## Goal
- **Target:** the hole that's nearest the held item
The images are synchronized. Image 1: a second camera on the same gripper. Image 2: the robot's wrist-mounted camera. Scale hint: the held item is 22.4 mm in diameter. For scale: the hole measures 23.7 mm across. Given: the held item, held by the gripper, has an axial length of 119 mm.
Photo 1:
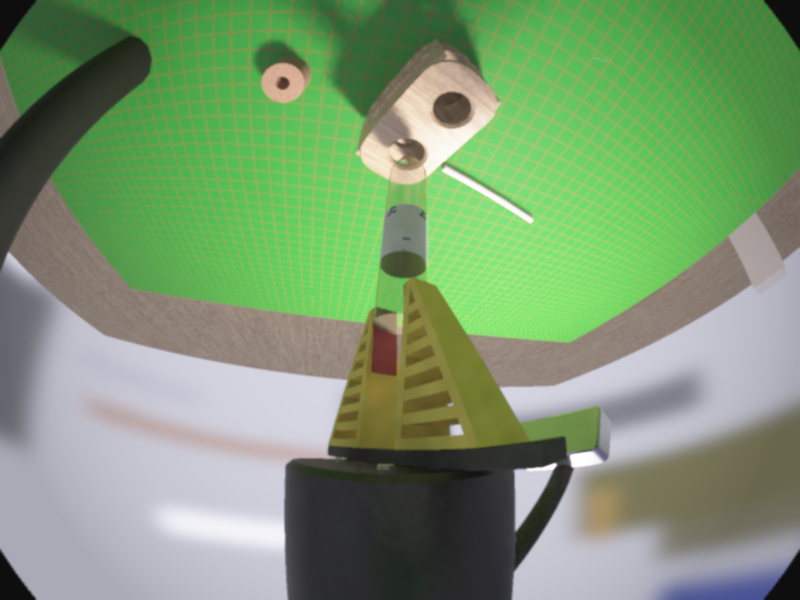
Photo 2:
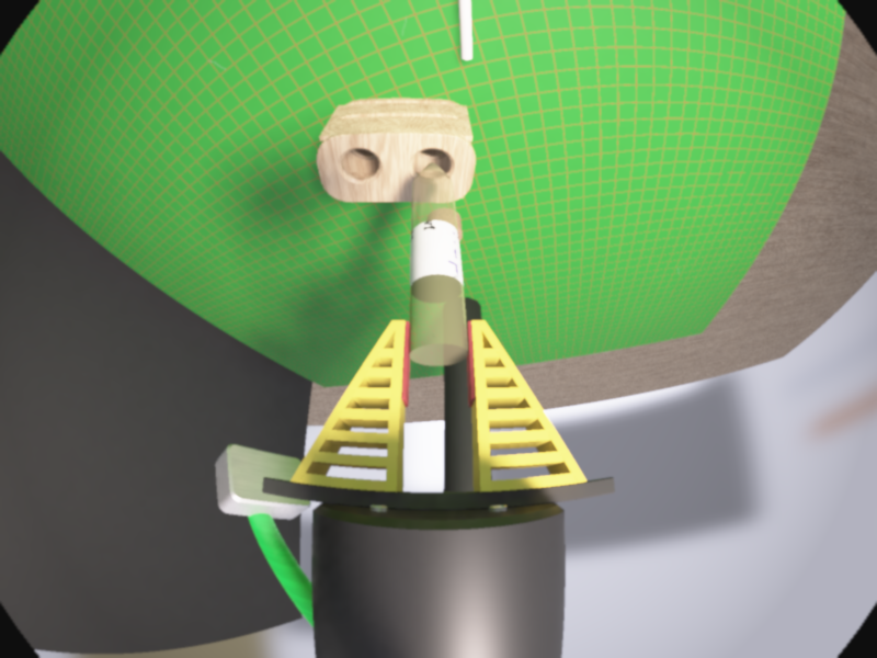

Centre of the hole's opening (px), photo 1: (407, 154)
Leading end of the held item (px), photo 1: (409, 156)
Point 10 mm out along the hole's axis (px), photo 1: (407, 162)
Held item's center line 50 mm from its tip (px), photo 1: (406, 206)
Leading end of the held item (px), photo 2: (431, 166)
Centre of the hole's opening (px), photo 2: (431, 166)
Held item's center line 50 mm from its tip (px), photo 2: (433, 223)
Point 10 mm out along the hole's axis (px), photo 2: (431, 175)
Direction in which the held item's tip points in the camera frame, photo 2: [-0.04, -0.90, 0.44]
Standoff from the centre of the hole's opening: 1.2 mm
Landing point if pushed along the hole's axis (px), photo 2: (431, 165)
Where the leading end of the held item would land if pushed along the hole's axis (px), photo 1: (409, 155)
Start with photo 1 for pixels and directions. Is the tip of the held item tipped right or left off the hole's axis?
Right
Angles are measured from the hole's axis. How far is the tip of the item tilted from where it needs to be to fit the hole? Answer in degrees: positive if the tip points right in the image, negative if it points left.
+2°
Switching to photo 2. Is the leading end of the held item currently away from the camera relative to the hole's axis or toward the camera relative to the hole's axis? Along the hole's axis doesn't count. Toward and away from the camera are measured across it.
Toward
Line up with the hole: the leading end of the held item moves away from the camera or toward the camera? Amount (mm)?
Away, 1.1 mm
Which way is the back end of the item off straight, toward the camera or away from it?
Away from the camera, by 2°.
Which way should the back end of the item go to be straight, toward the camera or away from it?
Toward the camera, by 2°.
